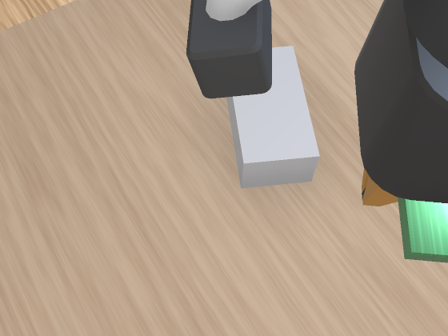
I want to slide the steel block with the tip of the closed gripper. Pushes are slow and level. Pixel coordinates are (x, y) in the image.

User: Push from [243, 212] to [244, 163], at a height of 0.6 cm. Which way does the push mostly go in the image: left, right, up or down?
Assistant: up

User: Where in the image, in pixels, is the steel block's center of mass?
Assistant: [267, 115]

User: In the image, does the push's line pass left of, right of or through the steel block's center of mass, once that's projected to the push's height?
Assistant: Left of it

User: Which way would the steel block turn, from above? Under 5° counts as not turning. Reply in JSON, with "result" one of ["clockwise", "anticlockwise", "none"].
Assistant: {"result": "clockwise"}
